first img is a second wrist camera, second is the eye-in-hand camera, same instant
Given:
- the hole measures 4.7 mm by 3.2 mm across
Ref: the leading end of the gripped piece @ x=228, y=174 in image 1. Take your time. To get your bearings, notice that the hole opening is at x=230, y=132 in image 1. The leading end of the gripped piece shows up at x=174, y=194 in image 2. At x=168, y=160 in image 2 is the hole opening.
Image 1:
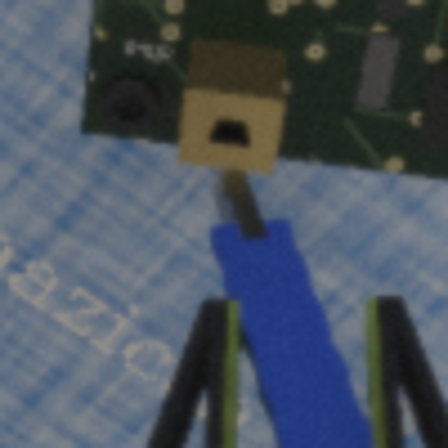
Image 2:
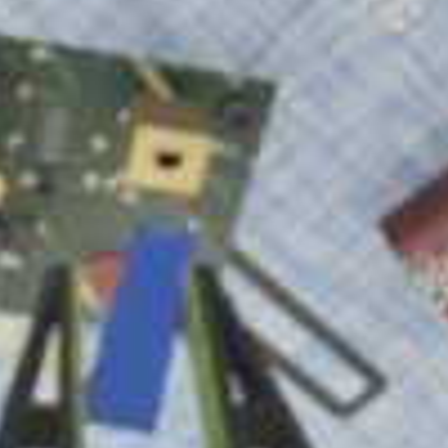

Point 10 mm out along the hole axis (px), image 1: x=228, y=179
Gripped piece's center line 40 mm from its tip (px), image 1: x=313, y=412
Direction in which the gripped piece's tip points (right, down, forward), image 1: [-0.18, -0.62, 0.77]
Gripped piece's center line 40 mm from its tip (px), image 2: x=130, y=370
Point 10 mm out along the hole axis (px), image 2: x=175, y=194
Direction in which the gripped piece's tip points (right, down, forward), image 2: [0.22, -0.44, 0.87]
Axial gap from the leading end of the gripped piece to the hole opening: 9 mm
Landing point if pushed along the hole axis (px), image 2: x=167, y=161
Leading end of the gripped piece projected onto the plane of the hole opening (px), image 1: x=231, y=130

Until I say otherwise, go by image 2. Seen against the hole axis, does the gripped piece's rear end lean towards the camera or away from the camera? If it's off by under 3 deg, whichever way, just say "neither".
Towards

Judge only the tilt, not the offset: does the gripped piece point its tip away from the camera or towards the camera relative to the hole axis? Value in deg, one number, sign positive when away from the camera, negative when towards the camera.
5

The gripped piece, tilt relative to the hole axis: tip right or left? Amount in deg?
Right, 11 deg

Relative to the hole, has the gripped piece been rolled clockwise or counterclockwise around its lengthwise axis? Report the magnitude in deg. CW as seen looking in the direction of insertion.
Hard to tell from this view: probably between 1 deg counterclockwise and 32 deg counterclockwise. I'd look again from closer, or from another side.

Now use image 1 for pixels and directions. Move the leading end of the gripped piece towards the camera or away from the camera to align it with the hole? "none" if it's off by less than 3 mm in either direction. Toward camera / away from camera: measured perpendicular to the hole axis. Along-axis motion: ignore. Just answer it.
none
